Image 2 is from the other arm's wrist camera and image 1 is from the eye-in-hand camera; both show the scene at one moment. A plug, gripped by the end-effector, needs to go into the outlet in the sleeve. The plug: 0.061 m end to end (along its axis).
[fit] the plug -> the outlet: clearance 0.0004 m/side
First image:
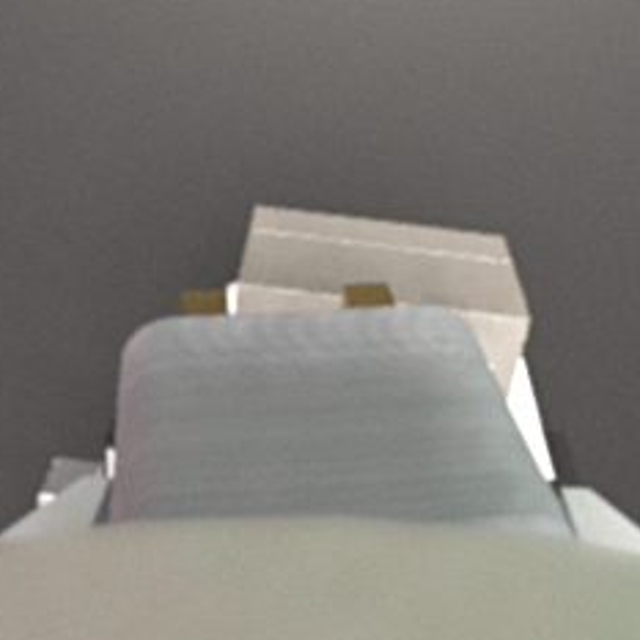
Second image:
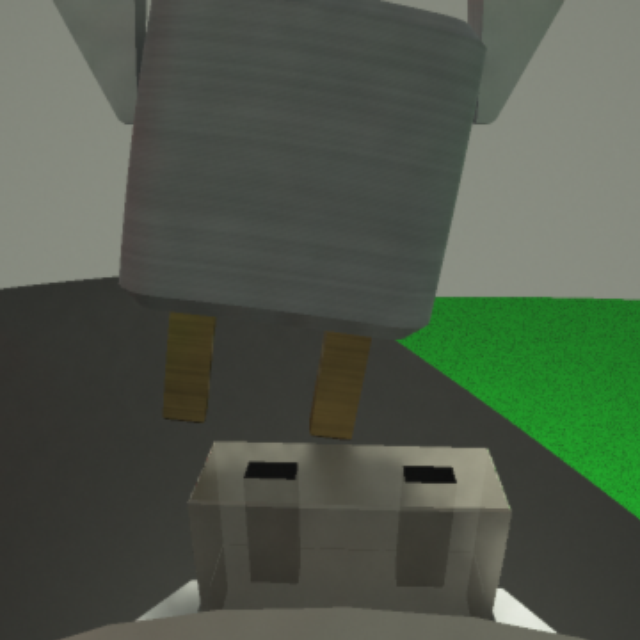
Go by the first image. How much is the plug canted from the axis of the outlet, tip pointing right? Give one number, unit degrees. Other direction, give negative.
-9
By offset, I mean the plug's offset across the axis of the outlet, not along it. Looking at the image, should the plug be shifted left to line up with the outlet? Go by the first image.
No
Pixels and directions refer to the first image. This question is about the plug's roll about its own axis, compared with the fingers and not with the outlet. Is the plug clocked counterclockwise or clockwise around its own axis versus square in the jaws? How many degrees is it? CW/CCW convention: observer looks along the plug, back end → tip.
0 degrees
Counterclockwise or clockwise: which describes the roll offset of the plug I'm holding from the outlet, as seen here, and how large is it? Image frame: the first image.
Counterclockwise, 6°.
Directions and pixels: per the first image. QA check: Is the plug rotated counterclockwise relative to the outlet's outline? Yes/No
Yes
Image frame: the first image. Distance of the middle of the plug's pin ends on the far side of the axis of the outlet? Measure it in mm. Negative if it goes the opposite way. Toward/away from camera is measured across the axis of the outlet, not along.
-10.3
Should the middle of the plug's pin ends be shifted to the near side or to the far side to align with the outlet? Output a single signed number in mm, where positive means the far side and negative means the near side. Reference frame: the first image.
10.3
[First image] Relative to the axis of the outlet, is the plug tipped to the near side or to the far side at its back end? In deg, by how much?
1 degree to the far side
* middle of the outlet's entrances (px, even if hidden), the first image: [376, 356]
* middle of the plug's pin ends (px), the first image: [285, 298]
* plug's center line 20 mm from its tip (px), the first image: [300, 376]
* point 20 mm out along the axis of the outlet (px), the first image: [379, 435]
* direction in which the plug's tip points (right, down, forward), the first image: [-0.10, -0.45, 0.89]
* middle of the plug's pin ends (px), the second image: [257, 425]
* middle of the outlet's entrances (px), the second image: [350, 472]
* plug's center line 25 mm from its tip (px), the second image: [279, 262]
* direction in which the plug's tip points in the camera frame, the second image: [-0.17, 0.88, 0.45]
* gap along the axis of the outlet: 2.6 mm
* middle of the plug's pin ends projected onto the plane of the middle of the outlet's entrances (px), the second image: [258, 441]
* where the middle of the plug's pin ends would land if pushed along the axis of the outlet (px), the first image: [286, 289]
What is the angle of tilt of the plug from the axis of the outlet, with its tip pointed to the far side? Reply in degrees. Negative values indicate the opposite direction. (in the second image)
1
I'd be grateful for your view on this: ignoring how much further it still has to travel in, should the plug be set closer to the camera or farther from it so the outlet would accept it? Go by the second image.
closer
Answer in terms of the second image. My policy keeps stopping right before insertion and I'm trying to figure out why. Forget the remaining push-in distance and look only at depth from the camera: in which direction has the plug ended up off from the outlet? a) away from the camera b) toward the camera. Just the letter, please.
a
